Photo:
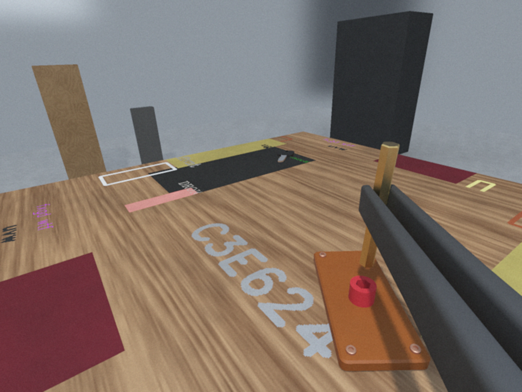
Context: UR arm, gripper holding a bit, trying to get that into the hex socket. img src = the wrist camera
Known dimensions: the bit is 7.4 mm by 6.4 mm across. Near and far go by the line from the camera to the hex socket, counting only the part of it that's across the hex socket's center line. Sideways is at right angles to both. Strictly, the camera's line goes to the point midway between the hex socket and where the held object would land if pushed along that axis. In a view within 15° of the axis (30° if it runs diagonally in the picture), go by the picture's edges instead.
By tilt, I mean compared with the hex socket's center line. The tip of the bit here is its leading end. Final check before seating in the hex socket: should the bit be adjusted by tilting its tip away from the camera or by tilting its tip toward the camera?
It should be adjusted by tilting its tip 4° toward the camera.
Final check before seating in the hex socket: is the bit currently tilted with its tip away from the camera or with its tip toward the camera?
It is tilted with its tip 4° away from the camera.
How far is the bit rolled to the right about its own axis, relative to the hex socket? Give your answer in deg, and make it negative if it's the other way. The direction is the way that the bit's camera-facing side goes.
0
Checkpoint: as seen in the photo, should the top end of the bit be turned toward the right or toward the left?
left
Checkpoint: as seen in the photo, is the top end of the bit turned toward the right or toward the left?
right
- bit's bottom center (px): (366, 263)
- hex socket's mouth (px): (363, 284)
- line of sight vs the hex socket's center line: 51°
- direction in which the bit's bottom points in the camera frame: [0.02, 0.87, 0.49]
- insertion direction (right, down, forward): [0.03, 0.90, 0.43]
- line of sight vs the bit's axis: 51°
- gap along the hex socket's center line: 13 mm
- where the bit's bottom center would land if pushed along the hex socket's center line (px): (363, 284)
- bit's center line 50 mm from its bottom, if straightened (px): (380, 170)
